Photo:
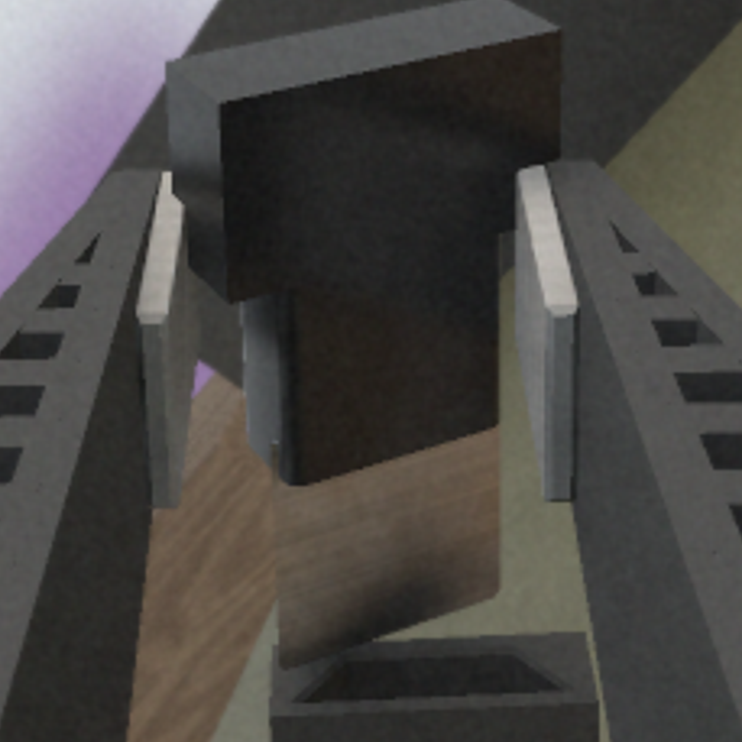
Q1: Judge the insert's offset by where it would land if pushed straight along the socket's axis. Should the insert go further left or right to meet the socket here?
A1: right
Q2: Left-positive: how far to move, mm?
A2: -4 mm
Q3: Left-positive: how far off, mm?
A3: 4 mm
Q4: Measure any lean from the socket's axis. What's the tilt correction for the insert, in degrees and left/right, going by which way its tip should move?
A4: 2° right
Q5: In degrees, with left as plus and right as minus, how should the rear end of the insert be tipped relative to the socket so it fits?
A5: +2°
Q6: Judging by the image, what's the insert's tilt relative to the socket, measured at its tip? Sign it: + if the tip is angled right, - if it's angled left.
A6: -2°
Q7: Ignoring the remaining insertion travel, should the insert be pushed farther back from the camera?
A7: No.
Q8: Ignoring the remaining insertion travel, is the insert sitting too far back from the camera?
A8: Yes.
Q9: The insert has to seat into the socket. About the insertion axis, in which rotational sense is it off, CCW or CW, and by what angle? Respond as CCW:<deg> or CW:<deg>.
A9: CCW:28
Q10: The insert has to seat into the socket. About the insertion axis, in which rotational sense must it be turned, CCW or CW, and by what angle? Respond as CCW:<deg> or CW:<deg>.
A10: CW:28
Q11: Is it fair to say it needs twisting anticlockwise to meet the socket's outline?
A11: No
